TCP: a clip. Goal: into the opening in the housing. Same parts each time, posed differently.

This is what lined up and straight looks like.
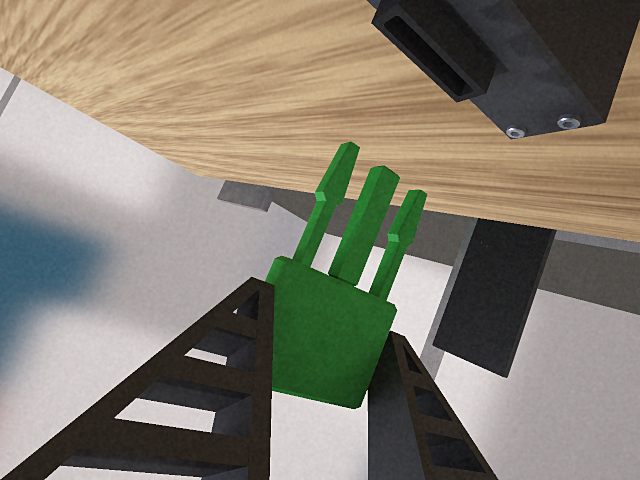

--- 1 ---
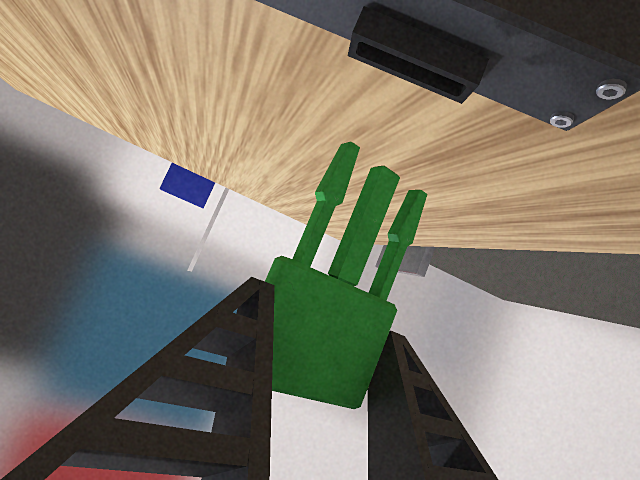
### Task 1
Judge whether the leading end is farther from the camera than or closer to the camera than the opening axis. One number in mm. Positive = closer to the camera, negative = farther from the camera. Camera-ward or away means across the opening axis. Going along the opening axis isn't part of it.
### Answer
+2.2
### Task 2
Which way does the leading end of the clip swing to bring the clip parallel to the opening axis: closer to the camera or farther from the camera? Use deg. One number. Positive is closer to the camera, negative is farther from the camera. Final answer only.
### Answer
0.0
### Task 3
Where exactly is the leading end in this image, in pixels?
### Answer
(386, 170)
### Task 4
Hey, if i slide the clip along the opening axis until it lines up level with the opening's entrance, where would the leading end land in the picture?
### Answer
(427, 69)
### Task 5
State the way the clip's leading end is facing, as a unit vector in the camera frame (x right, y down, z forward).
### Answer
[0.38, -0.92, 0.12]
